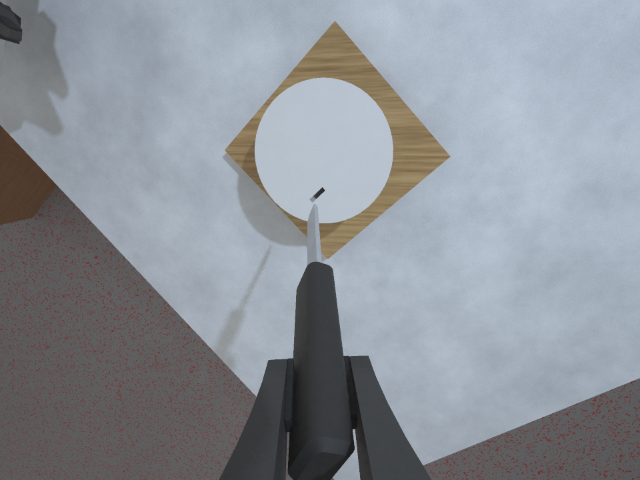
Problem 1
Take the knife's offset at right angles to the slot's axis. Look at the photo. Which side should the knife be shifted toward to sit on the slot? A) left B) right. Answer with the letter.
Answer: A
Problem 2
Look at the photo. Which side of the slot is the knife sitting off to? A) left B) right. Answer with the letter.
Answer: B
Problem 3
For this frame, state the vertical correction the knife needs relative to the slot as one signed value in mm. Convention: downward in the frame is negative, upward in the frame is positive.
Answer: +4 mm
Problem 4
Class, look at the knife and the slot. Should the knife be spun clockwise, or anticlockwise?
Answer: clockwise
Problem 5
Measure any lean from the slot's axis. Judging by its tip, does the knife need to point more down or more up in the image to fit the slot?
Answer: down
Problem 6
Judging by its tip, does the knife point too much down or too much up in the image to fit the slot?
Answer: up
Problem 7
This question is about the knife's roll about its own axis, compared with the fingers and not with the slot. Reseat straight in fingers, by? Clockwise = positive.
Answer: -23°
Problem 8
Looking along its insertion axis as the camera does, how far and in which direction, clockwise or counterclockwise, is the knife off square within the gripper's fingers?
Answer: It's 23° clockwise off square in the fingers.
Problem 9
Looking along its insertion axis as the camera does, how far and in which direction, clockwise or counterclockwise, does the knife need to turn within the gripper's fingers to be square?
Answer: It needs to turn 23° counterclockwise in the fingers.
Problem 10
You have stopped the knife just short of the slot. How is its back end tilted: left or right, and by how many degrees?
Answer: Right, 12°
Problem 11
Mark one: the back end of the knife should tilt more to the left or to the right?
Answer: left
